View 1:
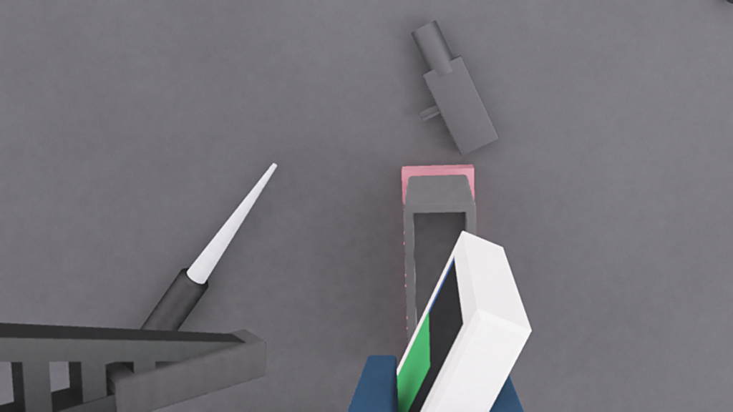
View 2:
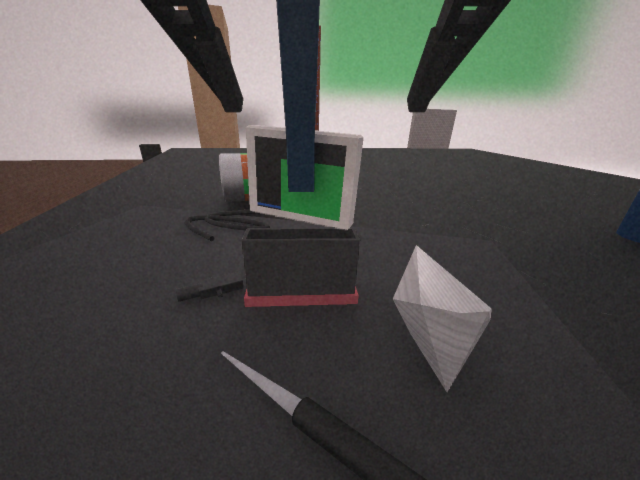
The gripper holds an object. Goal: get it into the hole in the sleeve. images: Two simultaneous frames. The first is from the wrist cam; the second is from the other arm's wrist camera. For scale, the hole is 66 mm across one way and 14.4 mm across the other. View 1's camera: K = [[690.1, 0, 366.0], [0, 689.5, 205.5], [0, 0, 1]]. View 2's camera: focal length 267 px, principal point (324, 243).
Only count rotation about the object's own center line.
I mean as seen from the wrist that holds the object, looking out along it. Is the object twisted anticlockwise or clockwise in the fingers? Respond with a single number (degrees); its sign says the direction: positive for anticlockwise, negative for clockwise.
-24.8

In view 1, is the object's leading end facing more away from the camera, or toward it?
Away
